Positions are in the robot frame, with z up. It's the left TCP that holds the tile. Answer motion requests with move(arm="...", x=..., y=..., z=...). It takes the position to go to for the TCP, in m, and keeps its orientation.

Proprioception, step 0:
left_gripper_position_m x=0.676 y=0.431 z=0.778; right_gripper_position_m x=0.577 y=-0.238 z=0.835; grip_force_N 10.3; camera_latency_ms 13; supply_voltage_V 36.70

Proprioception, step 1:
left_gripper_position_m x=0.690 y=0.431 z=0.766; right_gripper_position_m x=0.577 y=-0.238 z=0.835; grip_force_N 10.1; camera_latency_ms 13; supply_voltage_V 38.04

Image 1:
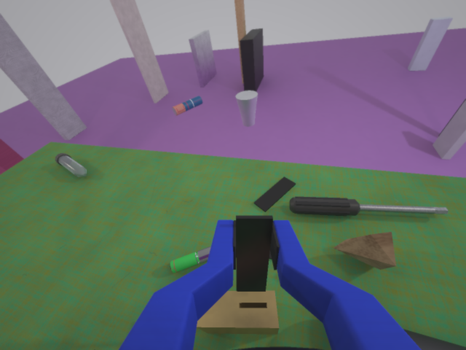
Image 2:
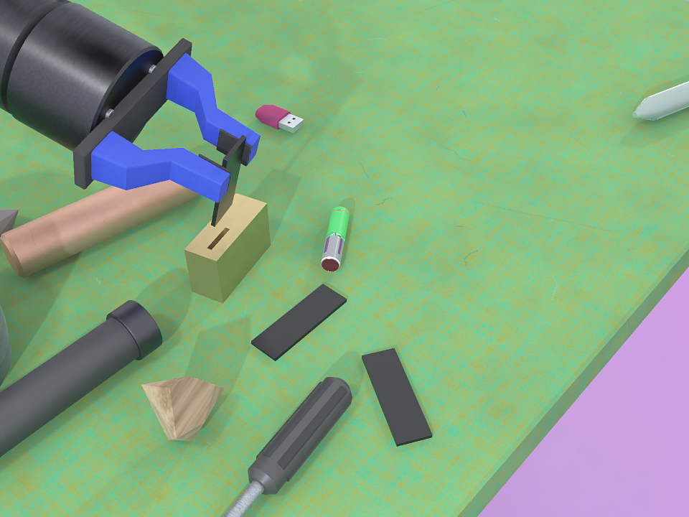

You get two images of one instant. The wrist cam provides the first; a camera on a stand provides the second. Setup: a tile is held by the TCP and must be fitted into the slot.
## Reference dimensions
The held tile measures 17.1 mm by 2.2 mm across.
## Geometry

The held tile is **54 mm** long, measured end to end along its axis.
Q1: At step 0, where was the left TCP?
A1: x=0.676 y=0.431 z=0.778
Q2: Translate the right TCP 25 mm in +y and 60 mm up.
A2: move(arm="right", x=0.577, y=-0.213, z=0.895)
